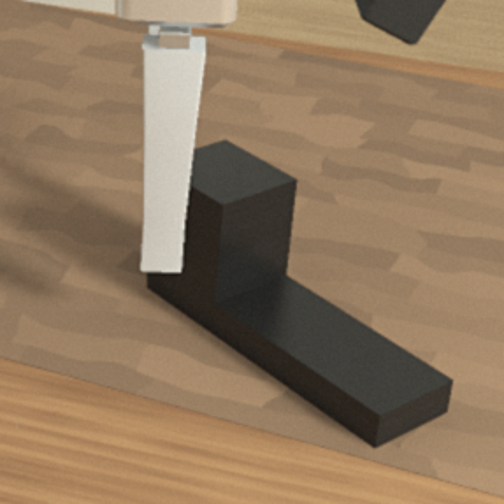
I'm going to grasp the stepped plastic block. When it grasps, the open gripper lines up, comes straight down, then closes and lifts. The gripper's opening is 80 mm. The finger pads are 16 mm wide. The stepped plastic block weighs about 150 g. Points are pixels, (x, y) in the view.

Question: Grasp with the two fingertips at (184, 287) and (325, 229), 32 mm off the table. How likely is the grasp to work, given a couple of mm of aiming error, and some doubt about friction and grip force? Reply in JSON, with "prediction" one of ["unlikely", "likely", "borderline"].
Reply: {"prediction": "likely"}
